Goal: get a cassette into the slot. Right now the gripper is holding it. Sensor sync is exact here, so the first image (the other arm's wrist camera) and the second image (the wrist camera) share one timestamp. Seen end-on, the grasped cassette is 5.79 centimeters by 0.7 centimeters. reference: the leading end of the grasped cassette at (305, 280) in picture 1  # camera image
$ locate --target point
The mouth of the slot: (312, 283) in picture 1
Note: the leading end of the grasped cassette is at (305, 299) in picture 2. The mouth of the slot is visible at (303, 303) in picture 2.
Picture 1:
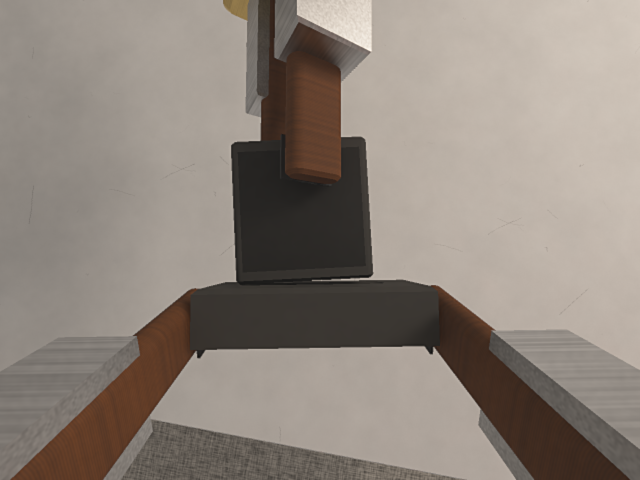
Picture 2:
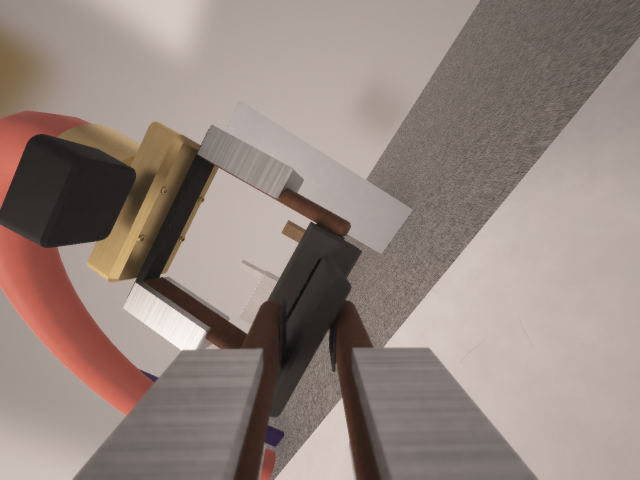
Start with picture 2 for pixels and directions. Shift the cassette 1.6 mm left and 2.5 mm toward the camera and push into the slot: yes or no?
No. That move goes the wrong way. Tilt the cassette's tail end 2 degrees away from the camera, pivoting on its leading end. Shift the cassette 1.6 mm left and 2.5 mm away from the camera. Then slide it straight in.
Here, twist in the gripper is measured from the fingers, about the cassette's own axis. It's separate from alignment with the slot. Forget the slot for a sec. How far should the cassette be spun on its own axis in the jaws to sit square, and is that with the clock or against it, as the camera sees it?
28 degrees against the clock
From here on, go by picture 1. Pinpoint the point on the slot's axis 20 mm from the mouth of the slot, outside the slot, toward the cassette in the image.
(311, 236)
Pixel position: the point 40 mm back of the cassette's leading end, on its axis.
(300, 187)
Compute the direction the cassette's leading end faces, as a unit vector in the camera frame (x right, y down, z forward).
[0.05, 1.00, -0.03]
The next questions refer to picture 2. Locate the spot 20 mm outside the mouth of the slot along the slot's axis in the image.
(302, 317)
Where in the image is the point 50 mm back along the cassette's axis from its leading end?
(306, 338)
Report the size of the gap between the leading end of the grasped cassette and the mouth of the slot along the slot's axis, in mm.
1.2 mm
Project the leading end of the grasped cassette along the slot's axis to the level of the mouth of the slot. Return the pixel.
(305, 298)
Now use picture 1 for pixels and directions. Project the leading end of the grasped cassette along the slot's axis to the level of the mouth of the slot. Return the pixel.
(305, 283)
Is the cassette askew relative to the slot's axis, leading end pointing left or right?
right
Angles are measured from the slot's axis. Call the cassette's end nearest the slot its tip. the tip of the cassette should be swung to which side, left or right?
left
